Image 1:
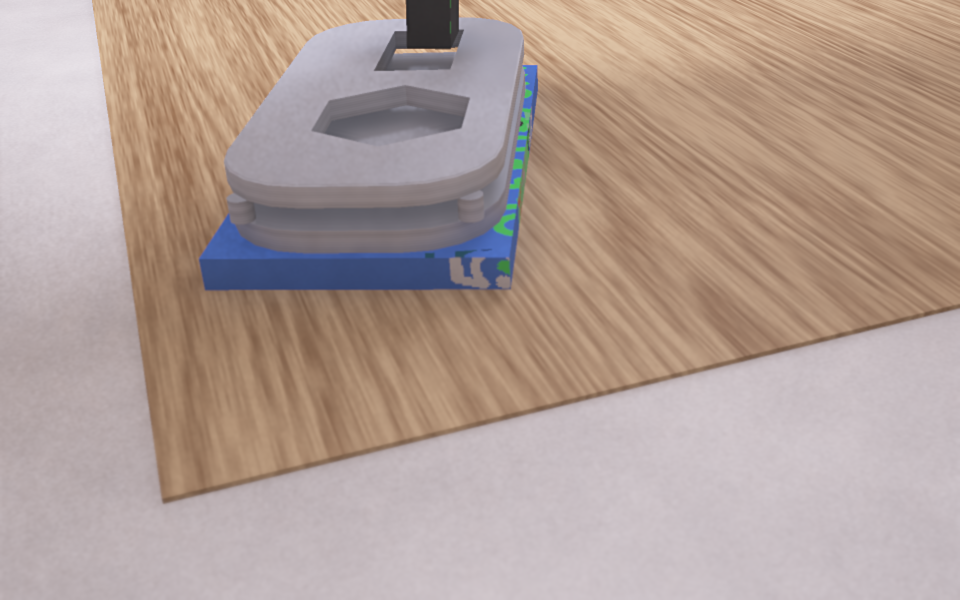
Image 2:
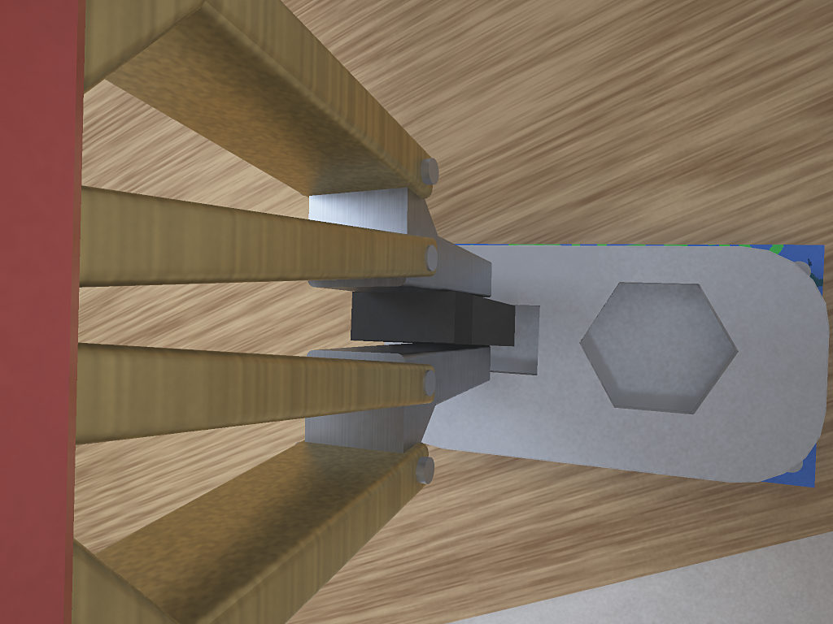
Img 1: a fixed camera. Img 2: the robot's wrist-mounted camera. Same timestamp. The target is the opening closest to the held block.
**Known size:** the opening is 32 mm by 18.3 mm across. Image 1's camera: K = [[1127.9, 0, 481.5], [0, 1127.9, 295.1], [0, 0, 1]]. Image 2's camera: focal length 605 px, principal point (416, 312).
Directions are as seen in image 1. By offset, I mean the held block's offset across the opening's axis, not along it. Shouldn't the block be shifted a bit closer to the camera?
Yes
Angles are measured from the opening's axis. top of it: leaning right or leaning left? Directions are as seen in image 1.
right
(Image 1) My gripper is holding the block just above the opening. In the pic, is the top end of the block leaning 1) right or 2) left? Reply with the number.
1
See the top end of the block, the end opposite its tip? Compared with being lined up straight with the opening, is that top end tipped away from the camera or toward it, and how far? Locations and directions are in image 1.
Away from the camera, 6 degrees.
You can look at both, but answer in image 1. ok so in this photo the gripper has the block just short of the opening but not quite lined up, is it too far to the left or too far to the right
too far to the right
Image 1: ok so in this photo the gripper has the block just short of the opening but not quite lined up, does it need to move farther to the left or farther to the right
farther to the left
